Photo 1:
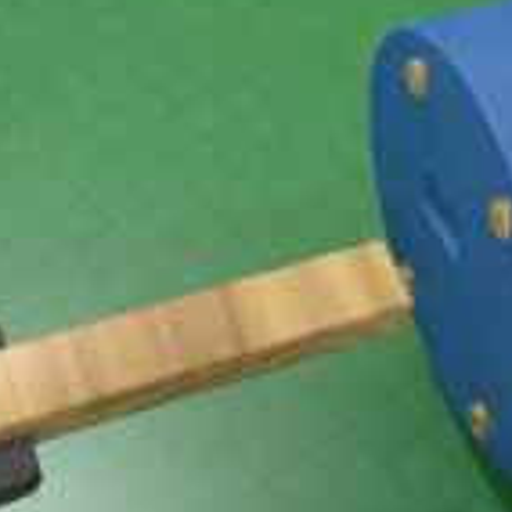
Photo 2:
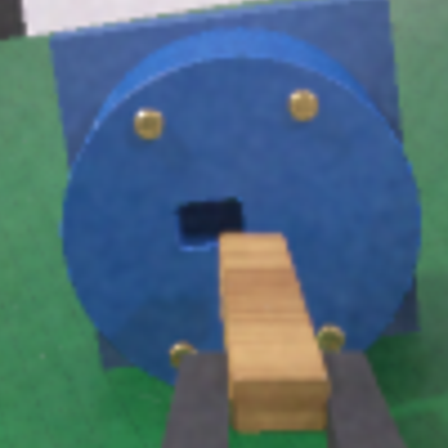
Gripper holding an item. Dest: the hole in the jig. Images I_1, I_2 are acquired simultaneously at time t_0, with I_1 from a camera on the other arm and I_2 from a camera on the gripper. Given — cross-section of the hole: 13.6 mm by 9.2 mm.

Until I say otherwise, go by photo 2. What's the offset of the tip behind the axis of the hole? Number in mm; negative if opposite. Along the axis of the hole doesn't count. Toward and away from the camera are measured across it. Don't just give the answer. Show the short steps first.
Photo 2: tip at (251, 255), hole at (210, 223)
Photo 1: tip at (395, 284), hole at (439, 213)
Let g be the gap along the axis, d the offset away from photo 2's camera, and s the offset to the right in photo 2
s ≈ 8.1 mm
In photo 2 it looks 6.0 mm out along the axis: 0.29 g + 0.96 d - 0.05 s = 6.0
In photo 1 it looks 10.0 mm out along the axis: 0.95 g + 0.25 d - 0.16 s = 10.0
Solving: g = 11.0 mm, d = 3.3 mm
Answer: 3.3
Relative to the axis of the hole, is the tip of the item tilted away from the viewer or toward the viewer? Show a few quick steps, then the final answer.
If it were straight, the item would be seen about 18° from end-on
It's seen about 15° from end-on
Its back end leans 18 - 15 = 3° toward the viewer, so its tip points away from the viewer
Answer: Away
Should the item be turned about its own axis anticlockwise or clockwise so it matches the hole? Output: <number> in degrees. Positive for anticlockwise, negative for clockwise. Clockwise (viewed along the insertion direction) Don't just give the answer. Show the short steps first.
Across its tip, its midline runs from (221, 255) to (281, 255)
Matched to the hole, that would run from (221, 259) to (281, 251)
So it's rolled about 7° clockwise
Answer: 7
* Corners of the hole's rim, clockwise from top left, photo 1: (424, 164), (458, 224), (455, 262), (422, 202)
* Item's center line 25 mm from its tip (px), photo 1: (246, 328)
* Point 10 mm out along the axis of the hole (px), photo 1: (382, 230)
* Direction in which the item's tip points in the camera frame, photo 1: [0.92, -0.22, 0.34]
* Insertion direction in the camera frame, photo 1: [0.93, -0.24, 0.27]
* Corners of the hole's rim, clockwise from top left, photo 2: (174, 206), (240, 198), (246, 241), (180, 249)
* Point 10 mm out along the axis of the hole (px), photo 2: (209, 238)
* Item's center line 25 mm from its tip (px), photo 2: (258, 291)
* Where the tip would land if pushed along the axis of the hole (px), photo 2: (250, 239)
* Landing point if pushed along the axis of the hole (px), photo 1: (457, 264)
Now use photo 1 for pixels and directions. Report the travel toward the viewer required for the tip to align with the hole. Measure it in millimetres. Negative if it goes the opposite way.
-1.2
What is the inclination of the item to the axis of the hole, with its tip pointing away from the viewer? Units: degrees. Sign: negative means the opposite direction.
4
